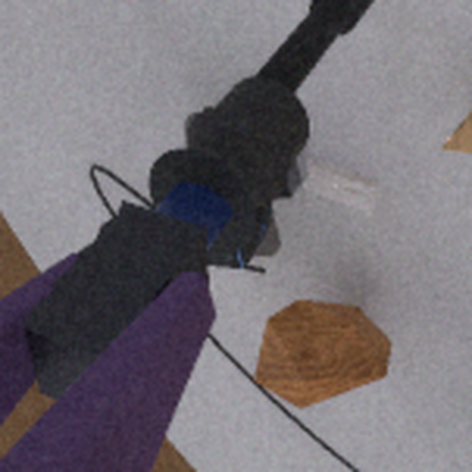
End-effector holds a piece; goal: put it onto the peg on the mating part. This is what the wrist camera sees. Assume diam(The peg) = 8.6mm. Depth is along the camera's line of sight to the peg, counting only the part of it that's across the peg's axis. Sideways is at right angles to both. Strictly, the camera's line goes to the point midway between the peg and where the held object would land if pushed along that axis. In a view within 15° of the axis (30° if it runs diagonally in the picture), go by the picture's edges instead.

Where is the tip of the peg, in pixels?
[272, 88]
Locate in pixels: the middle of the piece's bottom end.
[268, 117]
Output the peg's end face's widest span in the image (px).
42
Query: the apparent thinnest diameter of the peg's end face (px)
33
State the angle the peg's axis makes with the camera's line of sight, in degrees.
38
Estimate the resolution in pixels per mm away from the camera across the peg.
3.8
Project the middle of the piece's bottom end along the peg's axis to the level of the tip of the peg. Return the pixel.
[290, 88]
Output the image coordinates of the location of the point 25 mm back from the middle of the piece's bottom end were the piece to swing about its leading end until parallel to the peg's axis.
[214, 191]
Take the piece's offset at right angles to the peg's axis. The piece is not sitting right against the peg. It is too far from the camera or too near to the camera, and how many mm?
Too near to the camera, by 3 mm.
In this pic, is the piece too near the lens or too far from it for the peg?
Too near
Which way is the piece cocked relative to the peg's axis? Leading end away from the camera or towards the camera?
Away
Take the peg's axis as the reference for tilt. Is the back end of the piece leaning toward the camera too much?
Yes
